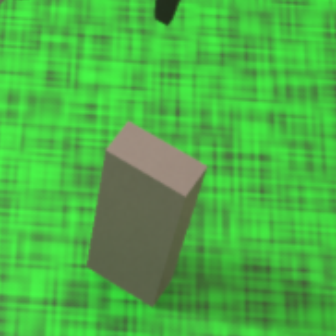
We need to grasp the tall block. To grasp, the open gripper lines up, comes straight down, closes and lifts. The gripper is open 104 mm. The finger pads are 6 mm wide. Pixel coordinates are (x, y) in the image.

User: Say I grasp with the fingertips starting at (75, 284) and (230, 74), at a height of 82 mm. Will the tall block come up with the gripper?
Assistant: Yes.
